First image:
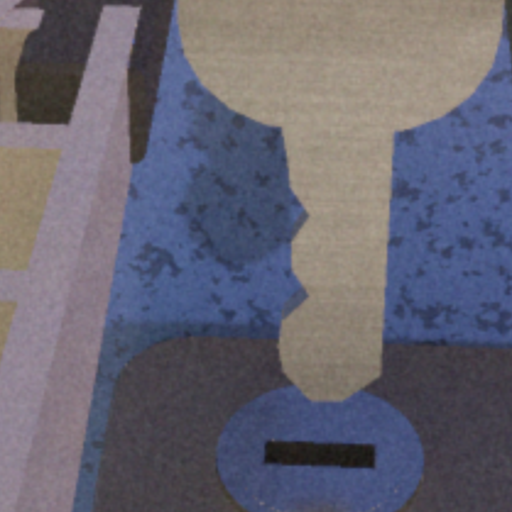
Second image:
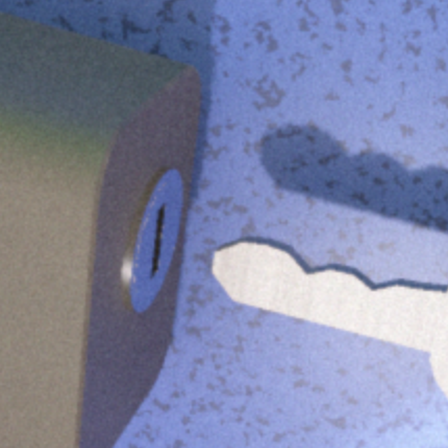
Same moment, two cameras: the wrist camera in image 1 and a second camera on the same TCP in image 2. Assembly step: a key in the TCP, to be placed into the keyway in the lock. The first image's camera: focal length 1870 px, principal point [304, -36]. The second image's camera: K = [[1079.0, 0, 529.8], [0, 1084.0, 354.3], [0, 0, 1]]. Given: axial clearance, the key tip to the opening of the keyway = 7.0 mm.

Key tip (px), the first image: [325, 391]
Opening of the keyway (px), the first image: [320, 454]
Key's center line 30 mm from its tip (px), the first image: [336, 89]
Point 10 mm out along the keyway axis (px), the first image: [323, 364]
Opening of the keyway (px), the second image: [157, 241]
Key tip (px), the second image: [216, 258]
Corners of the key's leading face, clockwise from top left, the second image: [220, 245], [217, 264], [212, 272], [214, 252]
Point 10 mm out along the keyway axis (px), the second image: [241, 262]
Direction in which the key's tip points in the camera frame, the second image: [-0.96, -0.25, -0.09]
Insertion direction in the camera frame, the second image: [-0.96, -0.25, -0.10]
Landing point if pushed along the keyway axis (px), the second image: [157, 243]
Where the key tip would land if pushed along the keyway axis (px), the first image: [323, 454]
